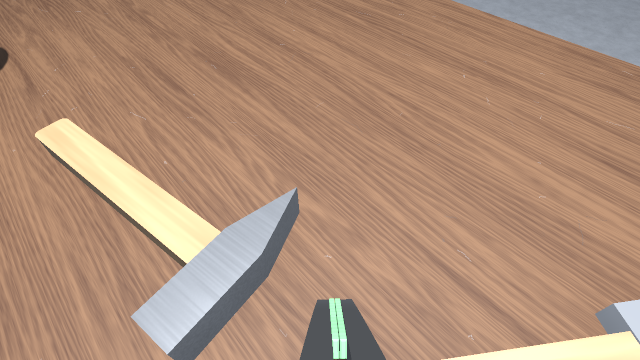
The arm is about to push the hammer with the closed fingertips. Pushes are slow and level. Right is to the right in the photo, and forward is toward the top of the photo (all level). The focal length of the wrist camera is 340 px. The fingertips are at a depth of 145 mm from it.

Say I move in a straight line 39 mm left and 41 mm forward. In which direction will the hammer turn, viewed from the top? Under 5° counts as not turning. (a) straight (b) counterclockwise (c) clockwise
b
